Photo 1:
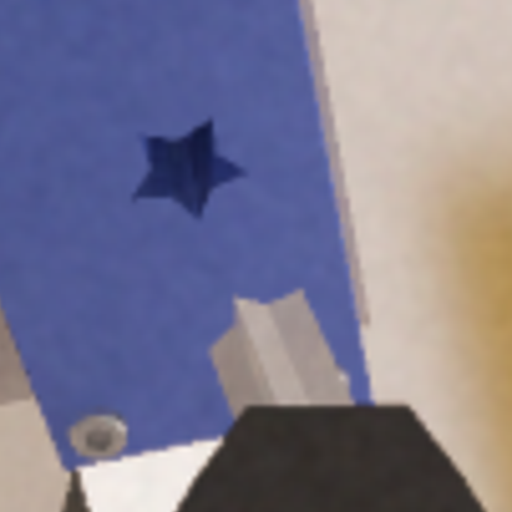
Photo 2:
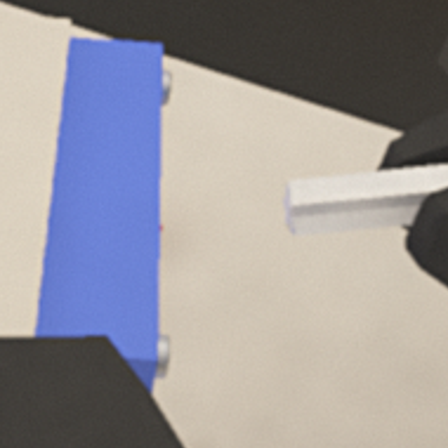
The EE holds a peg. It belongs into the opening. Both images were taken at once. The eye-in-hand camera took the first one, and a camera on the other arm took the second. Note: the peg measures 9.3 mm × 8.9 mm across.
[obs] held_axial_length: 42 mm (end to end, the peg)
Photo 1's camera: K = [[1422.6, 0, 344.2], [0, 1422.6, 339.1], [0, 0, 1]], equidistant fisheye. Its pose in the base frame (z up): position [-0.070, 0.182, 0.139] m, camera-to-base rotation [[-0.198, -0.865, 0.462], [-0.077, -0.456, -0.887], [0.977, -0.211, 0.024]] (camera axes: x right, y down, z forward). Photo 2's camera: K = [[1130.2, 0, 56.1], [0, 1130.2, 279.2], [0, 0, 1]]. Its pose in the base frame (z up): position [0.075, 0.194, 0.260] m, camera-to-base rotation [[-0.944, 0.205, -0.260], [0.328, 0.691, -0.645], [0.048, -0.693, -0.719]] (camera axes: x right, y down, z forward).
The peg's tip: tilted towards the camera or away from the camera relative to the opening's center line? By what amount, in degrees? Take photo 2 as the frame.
1° away

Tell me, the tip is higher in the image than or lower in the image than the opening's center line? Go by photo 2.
Higher

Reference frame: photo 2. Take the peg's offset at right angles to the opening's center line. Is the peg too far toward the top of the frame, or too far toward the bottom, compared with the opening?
Too far toward the top

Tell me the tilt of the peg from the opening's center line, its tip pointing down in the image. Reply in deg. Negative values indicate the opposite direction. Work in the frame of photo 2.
+11

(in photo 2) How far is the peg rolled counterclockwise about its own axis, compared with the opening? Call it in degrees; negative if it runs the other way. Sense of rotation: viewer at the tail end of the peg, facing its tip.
-16
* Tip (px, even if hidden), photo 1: (261, 325)
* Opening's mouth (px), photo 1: (185, 169)
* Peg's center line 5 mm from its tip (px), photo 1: (278, 365)
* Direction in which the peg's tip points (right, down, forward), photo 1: [-0.31, -0.65, 0.69]
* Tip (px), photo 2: (287, 210)
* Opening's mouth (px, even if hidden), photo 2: (151, 231)
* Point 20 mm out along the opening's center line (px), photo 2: (271, 241)
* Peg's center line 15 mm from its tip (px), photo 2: (378, 201)
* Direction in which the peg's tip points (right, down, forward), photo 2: [-0.99, 0.10, 0.05]
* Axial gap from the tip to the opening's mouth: 22.0 mm
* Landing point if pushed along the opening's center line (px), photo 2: (155, 198)
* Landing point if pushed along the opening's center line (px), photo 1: (238, 187)

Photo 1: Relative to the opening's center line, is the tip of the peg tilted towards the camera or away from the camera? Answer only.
Towards

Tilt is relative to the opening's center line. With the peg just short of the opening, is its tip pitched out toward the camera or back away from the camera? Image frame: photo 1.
Out toward the camera
